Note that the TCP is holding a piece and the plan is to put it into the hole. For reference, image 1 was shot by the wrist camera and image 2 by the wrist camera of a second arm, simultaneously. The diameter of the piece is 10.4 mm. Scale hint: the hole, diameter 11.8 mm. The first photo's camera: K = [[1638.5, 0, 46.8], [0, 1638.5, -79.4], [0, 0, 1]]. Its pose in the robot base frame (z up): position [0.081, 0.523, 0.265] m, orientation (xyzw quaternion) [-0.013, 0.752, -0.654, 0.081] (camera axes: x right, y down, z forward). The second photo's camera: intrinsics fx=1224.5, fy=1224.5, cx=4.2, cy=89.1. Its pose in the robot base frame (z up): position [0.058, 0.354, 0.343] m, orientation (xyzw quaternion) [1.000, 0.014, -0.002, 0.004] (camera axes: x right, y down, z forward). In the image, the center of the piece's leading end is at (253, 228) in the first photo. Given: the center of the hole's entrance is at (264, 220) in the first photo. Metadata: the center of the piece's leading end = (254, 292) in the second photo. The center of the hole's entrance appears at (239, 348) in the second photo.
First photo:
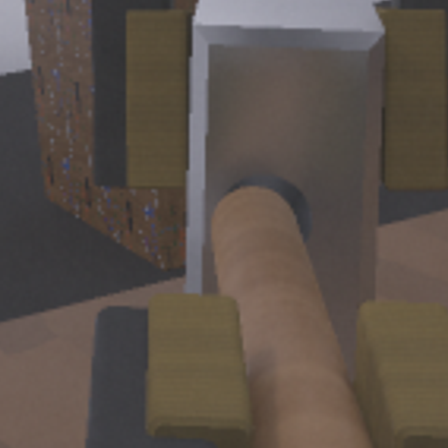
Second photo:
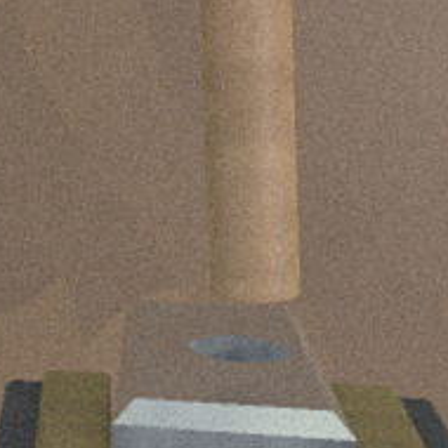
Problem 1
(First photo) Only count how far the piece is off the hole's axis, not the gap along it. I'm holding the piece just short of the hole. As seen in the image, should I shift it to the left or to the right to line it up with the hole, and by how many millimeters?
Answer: To the right, 1.4 mm

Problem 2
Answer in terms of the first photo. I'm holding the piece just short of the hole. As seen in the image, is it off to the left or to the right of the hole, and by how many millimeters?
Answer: To the left, 1.4 mm

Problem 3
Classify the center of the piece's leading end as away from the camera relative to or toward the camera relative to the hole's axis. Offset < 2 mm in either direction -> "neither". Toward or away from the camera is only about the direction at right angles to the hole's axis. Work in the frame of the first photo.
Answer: neither

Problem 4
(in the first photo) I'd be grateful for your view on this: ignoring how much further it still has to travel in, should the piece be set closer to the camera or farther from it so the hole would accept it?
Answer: farther

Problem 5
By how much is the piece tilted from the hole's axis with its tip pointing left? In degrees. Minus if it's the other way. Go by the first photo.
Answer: 4

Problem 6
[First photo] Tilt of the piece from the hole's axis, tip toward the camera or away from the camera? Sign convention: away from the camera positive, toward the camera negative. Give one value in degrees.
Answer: 1
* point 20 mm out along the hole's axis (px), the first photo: (265, 269)
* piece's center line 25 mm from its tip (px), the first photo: (269, 293)
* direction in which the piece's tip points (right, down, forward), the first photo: [0.06, -0.09, 0.99]
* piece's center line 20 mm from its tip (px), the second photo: (249, 122)
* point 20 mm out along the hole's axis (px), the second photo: (246, 180)
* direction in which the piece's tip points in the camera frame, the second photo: [0.04, 1.00, 0.06]
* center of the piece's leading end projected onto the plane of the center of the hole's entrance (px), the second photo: (252, 351)
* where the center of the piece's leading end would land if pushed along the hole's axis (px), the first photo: (253, 212)

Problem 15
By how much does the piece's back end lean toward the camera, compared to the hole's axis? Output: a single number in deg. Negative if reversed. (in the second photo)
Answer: 1

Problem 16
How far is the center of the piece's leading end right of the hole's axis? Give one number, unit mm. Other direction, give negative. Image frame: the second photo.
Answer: 1.5

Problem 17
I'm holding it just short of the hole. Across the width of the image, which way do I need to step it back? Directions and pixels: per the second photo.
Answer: To the left.
